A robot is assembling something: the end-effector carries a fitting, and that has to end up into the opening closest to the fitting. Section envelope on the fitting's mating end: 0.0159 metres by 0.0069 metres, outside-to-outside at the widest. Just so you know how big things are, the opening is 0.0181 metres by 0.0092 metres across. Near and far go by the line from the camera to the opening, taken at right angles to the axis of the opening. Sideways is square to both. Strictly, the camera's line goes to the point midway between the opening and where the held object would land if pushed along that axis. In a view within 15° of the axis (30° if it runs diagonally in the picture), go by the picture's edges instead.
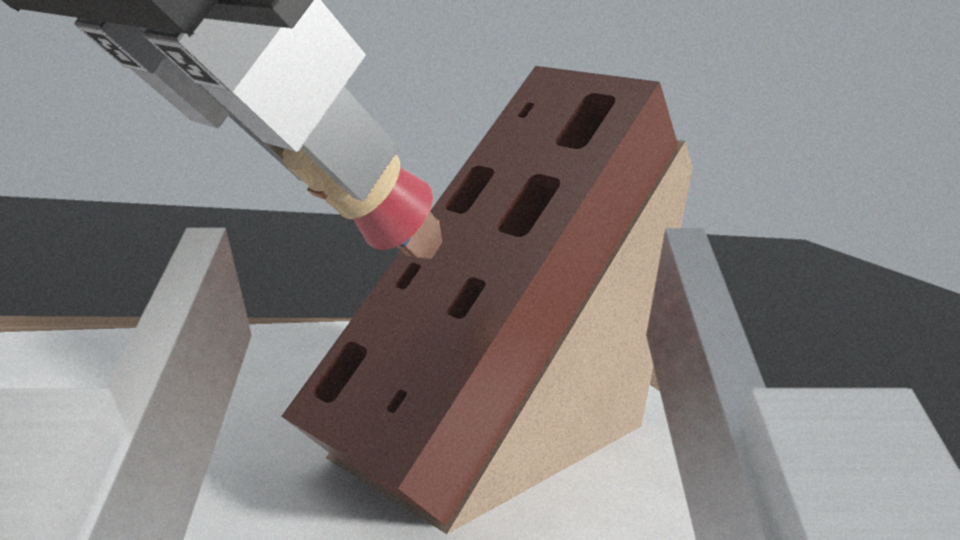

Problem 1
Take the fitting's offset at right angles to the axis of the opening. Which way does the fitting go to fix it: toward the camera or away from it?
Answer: Toward the camera, 6 mm.
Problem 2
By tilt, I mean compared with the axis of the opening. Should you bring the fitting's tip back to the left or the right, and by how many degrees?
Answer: The left, 7°
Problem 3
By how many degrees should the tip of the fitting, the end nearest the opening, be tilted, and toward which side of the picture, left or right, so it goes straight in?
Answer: 7° to the left
